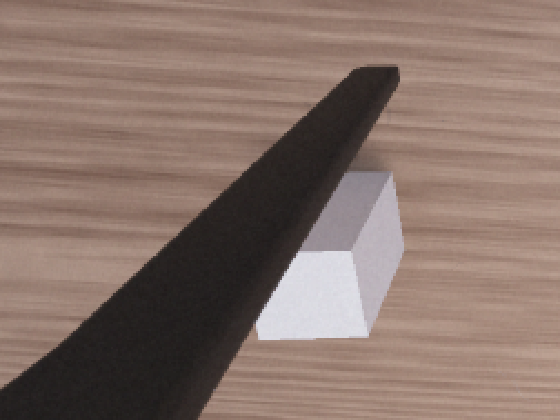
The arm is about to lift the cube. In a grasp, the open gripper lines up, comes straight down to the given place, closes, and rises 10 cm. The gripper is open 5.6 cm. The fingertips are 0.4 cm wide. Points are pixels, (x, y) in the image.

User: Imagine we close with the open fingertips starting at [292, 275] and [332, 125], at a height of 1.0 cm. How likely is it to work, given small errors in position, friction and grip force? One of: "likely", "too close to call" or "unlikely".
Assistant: too close to call
